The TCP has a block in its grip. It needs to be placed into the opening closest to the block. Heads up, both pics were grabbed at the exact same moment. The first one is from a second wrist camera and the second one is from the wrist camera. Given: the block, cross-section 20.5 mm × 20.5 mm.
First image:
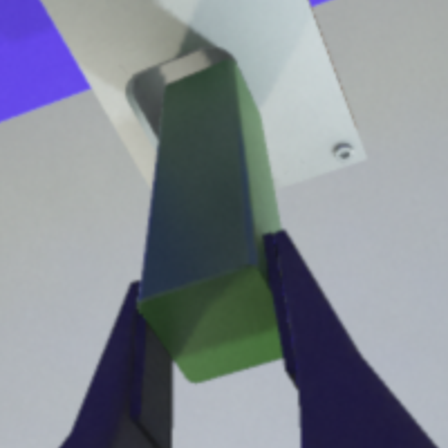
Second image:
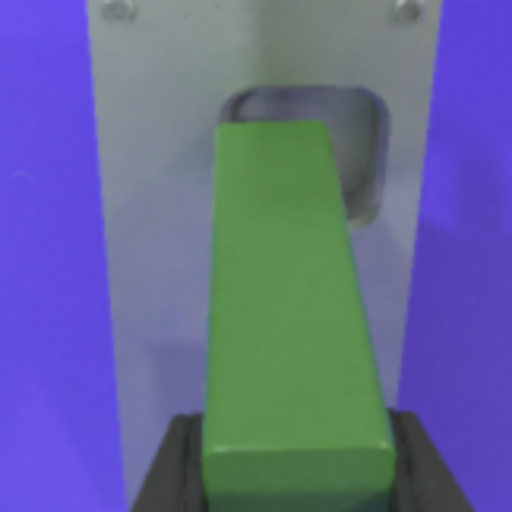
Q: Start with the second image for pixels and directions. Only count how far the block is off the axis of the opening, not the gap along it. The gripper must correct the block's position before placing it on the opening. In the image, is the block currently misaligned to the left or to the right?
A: To the left
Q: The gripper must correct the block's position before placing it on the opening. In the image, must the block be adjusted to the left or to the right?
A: To the right
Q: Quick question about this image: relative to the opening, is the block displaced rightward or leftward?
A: It's displaced leftward.
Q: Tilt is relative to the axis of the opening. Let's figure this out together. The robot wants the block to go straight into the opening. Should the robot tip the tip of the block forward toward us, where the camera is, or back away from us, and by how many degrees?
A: Back away from us, 2 degrees.
